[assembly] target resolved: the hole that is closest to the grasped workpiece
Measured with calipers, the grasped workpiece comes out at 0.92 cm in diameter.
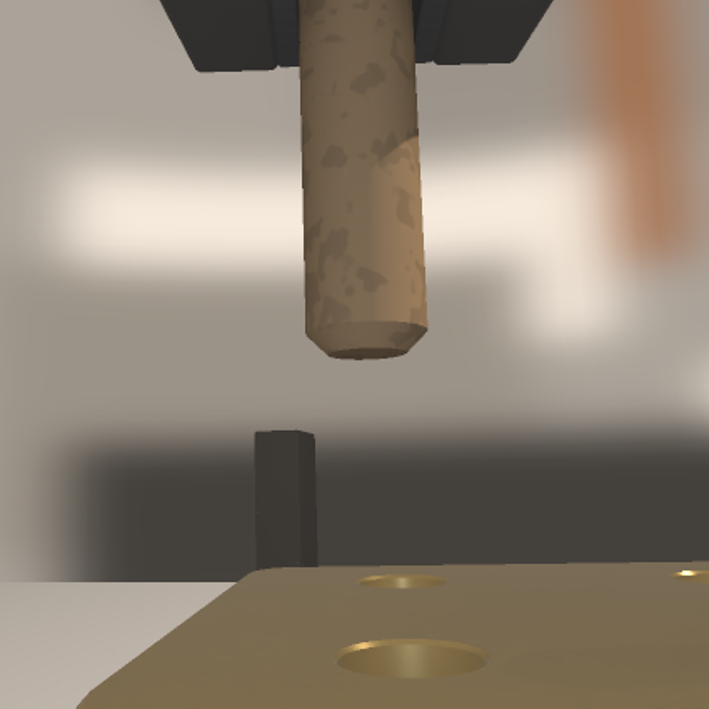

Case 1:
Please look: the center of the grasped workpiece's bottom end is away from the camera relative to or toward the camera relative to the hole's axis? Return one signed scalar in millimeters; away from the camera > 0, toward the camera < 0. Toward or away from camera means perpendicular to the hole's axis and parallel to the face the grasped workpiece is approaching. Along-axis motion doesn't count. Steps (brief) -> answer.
Tip at (367, 354), hole at (410, 656)
Gap along the axis ≈ 21.1 mm
Pushed straight in, it lands at (377, 647)
Its miss has a component of 9.2 px away from the camera
Scale that way ≈ 3.46 px/mm
Offset = 9.2 / 3.46 = 2.7 mm
Final answer: 2.7

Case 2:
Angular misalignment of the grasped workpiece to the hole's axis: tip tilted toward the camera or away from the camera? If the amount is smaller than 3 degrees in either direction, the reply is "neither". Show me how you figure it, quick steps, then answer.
Tip at (367, 354)
20 mm back along its center line: (358, 105)
If it were straight, that would be at (358, 105)
The difference has a component of 0.0 px away from the camera
At about 6.02 px/mm, that's 0.0 / 6.02 = 0.0 mm
Its tail end leans asin(0.0 / 20) = 0° that way
Final answer: neither

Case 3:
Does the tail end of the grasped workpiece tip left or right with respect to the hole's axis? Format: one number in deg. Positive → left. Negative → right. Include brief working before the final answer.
Tip at (367, 354)
20 mm back along its center line: (358, 105)
If it were straight, that would be at (358, 105)
The difference has a component of 0.0 px right
At about 12.63 px/mm, that's 0.0 / 12.63 = 0.0 mm
Its tail end leans asin(0.0 / 20) = 0° that way
Final answer: 0

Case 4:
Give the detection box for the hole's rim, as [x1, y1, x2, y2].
[337, 639, 486, 676]

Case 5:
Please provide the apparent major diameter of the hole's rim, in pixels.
149 px

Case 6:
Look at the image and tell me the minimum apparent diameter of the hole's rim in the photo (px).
37 px

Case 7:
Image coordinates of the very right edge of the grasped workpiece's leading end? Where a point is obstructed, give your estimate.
(407, 352)

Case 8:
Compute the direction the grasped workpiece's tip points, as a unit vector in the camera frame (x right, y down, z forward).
[0.02, 0.99, -0.15]

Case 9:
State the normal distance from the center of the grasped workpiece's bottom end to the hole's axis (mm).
3.5 mm
